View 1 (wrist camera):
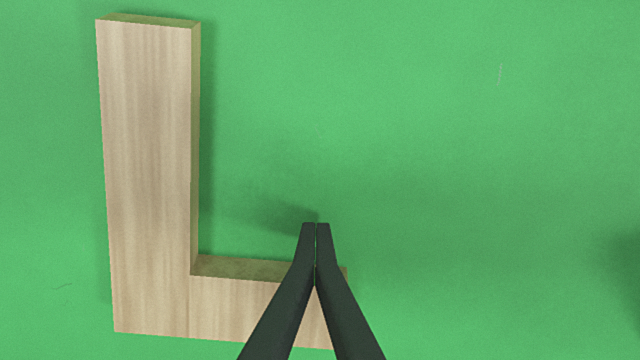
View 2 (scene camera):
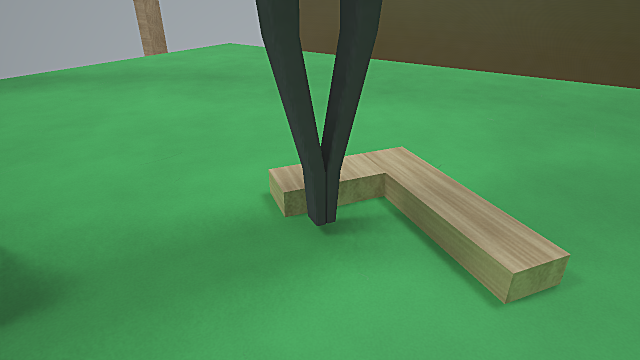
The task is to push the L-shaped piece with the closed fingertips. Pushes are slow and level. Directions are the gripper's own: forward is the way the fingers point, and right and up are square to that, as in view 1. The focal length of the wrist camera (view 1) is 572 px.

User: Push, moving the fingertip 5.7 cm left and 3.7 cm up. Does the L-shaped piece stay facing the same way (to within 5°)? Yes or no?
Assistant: No
